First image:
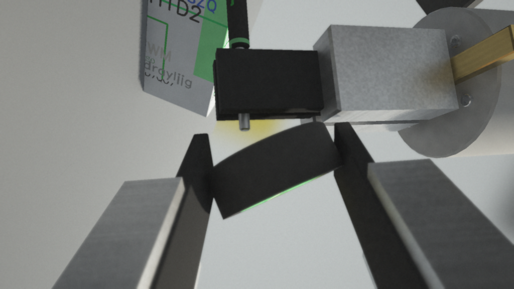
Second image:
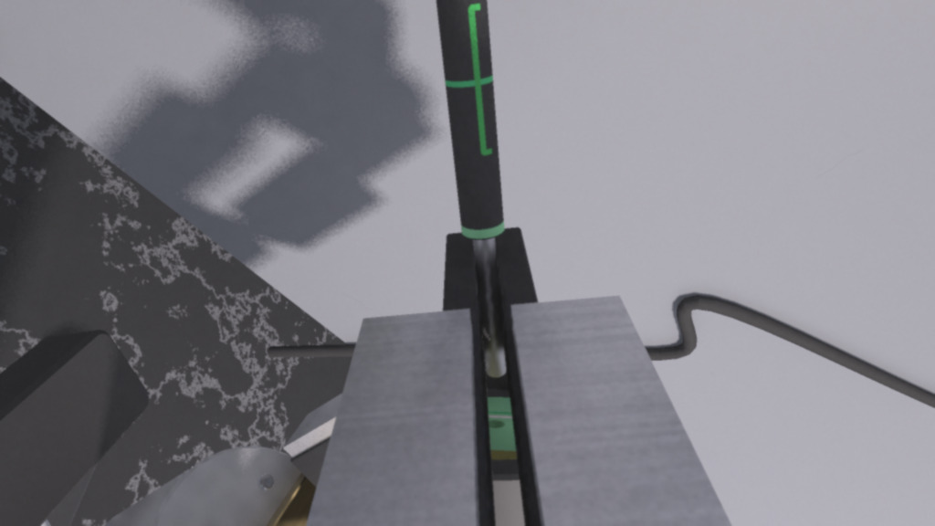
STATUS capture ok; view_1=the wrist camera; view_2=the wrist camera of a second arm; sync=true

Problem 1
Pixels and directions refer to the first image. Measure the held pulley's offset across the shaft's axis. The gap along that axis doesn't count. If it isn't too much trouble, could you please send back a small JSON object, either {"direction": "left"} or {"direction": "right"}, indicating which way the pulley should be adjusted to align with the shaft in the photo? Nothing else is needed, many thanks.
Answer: {"direction": "left"}
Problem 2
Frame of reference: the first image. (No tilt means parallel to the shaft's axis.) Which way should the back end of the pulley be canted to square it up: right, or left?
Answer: It should be canted left.
